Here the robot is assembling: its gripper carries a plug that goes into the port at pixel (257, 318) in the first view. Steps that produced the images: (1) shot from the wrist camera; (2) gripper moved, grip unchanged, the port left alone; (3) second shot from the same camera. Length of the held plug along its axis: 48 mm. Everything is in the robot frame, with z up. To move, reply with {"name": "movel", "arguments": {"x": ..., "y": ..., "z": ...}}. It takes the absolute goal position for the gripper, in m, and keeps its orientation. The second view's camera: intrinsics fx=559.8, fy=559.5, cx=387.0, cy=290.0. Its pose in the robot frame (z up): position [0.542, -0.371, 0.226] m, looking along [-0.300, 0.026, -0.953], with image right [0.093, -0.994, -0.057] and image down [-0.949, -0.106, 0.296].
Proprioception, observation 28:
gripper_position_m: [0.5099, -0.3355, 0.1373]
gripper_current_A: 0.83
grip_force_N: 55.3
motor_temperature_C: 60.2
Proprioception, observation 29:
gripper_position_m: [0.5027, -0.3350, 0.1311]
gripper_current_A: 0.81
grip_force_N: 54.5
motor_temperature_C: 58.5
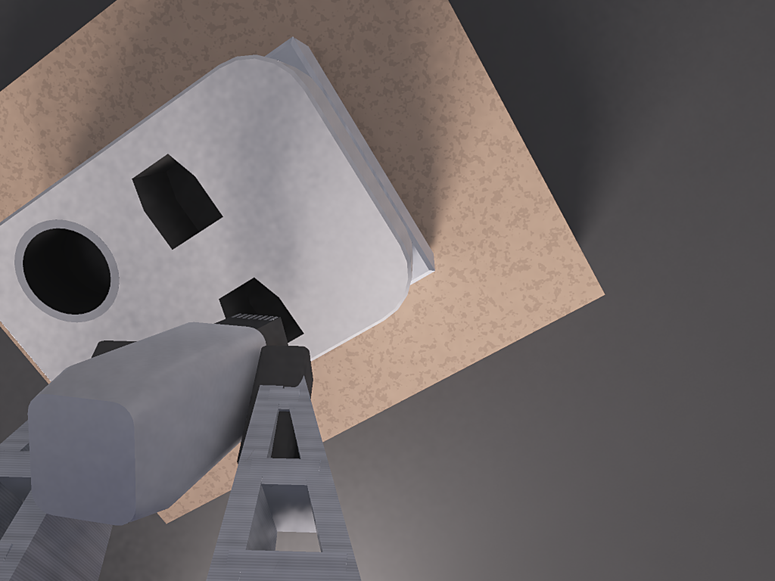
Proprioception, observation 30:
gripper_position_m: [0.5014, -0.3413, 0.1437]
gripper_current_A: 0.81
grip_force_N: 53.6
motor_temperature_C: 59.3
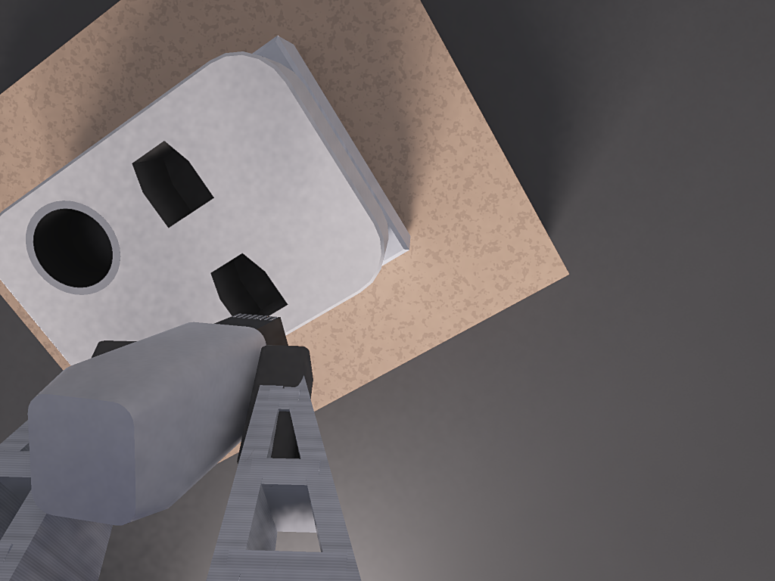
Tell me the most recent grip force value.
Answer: 53.6 N
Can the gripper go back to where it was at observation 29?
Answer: {"name": "movel", "arguments": {"x": 0.5027, "y": -0.3350, "z": 0.1311}}
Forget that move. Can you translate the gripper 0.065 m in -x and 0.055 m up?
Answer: {"name": "movel", "arguments": {"x": 0.4364, "y": -0.3413, "z": 0.1987}}
